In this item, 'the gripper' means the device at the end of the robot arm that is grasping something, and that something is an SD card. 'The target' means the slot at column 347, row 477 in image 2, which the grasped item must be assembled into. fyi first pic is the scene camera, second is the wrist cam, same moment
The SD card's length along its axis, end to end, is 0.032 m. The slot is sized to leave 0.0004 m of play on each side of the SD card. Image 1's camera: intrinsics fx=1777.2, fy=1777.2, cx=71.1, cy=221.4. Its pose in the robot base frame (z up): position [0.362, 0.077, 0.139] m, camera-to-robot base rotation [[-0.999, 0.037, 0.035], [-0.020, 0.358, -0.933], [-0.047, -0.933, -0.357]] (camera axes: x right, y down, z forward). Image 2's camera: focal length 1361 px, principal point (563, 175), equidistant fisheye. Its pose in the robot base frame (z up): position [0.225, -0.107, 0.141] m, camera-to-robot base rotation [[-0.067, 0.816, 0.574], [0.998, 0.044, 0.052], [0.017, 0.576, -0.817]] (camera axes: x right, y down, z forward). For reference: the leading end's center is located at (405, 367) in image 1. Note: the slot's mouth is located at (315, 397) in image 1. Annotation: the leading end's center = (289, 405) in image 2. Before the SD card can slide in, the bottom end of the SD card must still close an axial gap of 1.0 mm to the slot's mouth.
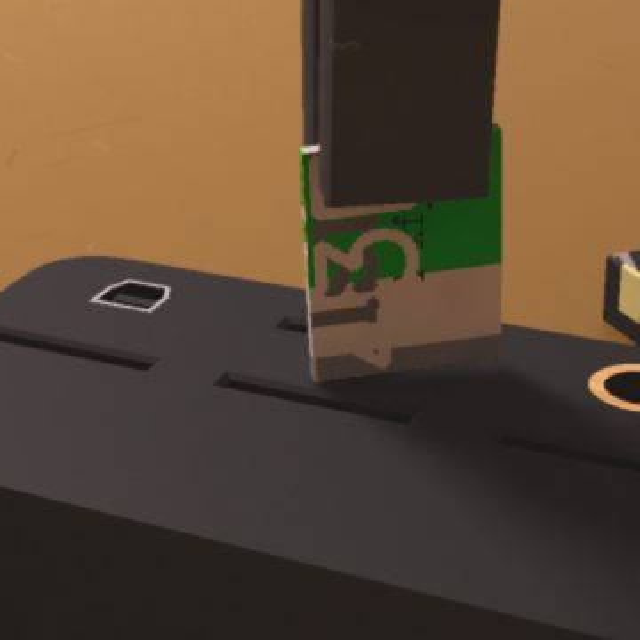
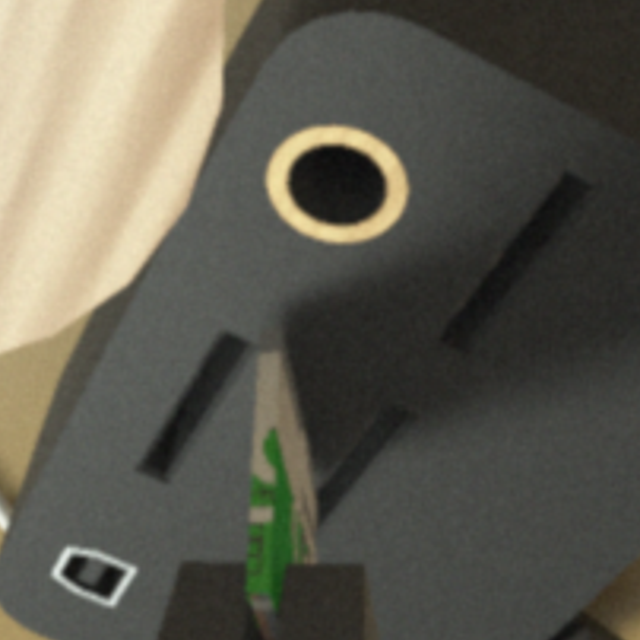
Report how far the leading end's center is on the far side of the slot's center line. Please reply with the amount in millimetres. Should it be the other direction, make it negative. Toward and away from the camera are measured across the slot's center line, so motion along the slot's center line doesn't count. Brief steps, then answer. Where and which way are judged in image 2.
Image 2: leading end at (289, 405), slot at (347, 477)
Image 1: leading end at (405, 367), slot at (315, 397)
Let g be the gap along the axis, d the offset away from image 2's camera, and s the offset to the right in image 2
s ≈ -7.5 mm
In image 2 it looks -6.7 mm out along the axis: 0.75 g + 0.66 d + 0.02 s = -6.7
In image 1 it looks 11.4 mm across the axis (right is positive): -1.0 d - 0.05 s = 11.4
Solving: g = 1.0 mm, d = -11.0 mm
Final answer: -11.0
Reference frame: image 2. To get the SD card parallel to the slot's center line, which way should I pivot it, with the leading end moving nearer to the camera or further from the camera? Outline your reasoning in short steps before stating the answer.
Leading end at (289, 405)
20 mm back along its center line: (284, 558)
If it were straight, that would be at (263, 551)
The difference has a component of 5.1 px further from the camera
At about 6.31 px/mm, that's 5.1 / 6.31 = 0.8 mm
Its tail end leans asin(0.8 / 20) = 2° that way, so its leading end points nearer to the camera
Final answer: Further
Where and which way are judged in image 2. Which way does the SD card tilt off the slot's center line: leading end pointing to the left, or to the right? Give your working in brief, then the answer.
Leading end at (289, 405)
20 mm back along its center line: (284, 558)
If it were straight, that would be at (263, 551)
The difference has a component of 22.2 px to the right
At about 10.32 px/mm, that's 22.2 / 10.32 = 2.2 mm
Its tail end leans asin(2.2 / 20) = 6° that way, so its leading end points to the left
Final answer: Left
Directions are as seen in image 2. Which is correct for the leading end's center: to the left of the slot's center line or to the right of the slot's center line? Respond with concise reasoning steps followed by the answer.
Leading end at (289, 405), slot at (347, 477)
Gap along the axis ≈ 1.0 mm
Pushed straight in, it lands at (290, 399)
Its miss has a component of 68.2 px to the left
Scale that way ≈ 9.06 px/mm
Offset = 68.2 / 9.06 = 7.5 mm
Final answer: Left
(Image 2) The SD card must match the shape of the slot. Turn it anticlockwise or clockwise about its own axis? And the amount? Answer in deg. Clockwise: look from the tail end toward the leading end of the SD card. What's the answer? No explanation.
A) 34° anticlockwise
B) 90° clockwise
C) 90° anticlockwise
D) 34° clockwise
D
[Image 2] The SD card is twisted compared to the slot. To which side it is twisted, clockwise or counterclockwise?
Counterclockwise
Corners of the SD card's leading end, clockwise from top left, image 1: (310, 374), (496, 350), (501, 359), (314, 383)
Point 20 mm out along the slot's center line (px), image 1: (315, 248)
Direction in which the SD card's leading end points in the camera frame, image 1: [0.11, 0.89, 0.45]
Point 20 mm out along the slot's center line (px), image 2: (329, 620)
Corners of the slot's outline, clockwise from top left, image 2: (386, 407), (410, 418), (312, 540), (290, 531)
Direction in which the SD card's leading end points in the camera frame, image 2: [-0.11, -0.62, 0.77]
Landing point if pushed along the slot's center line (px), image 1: (405, 374)
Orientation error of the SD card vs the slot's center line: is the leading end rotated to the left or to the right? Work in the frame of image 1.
Right
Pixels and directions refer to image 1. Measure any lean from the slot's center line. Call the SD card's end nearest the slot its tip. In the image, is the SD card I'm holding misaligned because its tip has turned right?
Yes
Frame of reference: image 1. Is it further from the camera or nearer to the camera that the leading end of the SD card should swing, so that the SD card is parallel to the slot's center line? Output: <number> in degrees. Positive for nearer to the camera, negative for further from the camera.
+6
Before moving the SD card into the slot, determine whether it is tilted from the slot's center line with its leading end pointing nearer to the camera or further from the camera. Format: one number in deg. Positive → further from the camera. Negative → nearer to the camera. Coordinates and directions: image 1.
+6
